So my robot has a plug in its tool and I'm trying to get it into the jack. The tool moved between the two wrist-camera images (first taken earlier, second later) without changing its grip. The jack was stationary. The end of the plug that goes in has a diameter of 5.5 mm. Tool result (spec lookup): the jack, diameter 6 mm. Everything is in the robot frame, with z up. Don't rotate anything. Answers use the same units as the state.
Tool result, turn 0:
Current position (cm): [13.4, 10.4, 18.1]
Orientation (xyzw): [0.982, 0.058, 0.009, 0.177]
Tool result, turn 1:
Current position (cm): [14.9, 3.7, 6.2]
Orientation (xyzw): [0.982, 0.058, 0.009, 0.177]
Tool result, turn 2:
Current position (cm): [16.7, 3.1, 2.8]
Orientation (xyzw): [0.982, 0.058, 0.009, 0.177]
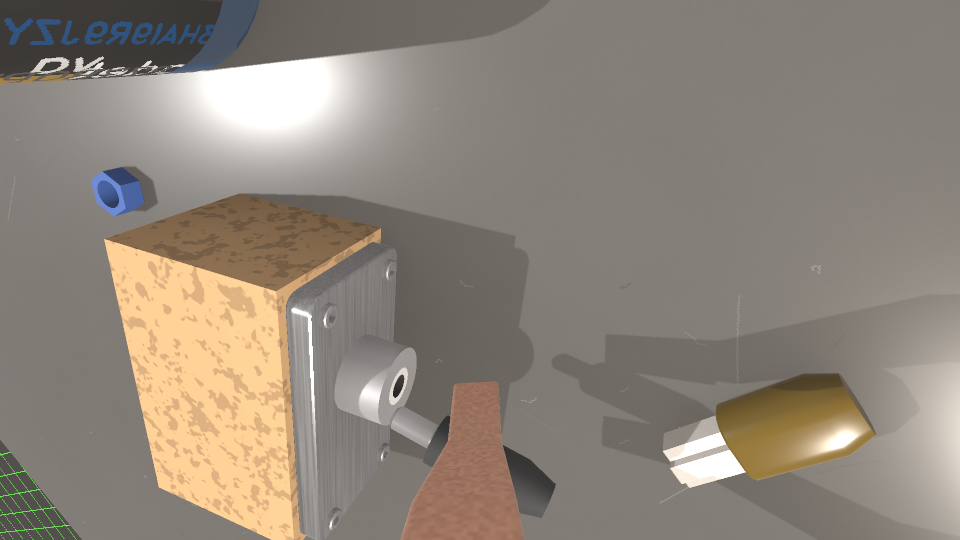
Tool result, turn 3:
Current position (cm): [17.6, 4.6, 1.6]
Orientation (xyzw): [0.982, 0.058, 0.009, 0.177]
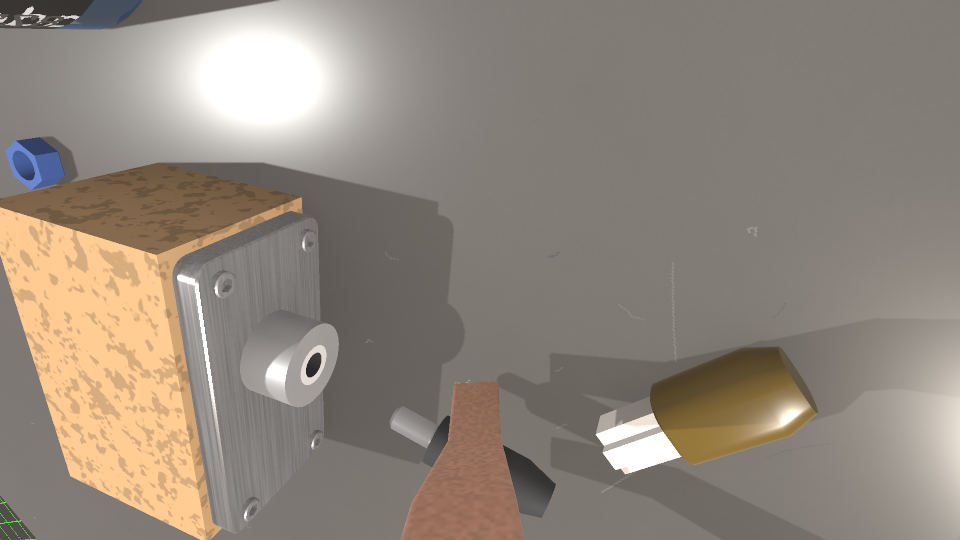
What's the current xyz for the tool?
[17.6, 4.6, 1.6]
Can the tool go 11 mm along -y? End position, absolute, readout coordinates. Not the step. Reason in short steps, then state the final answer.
Now at [17.6, 4.6, 1.6]
Move by [0.0, -1.1, 0.0]
x: 17.6 + 0.0 = 17.6
y: 4.6 - 1.1 = 3.5
z: 1.6 + 0.0 = 1.6
Answer: [17.6, 3.5, 1.6]
